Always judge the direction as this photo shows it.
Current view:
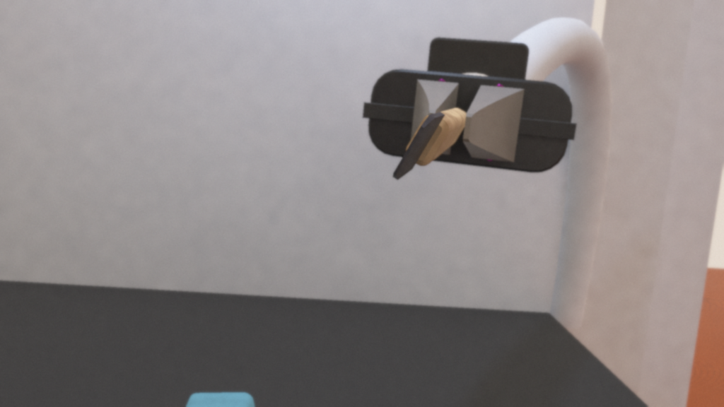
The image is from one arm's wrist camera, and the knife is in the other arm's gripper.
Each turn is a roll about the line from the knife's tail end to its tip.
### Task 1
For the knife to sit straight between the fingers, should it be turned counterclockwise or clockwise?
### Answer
Counterclockwise
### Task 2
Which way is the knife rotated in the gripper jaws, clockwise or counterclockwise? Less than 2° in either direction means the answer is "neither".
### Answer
Clockwise
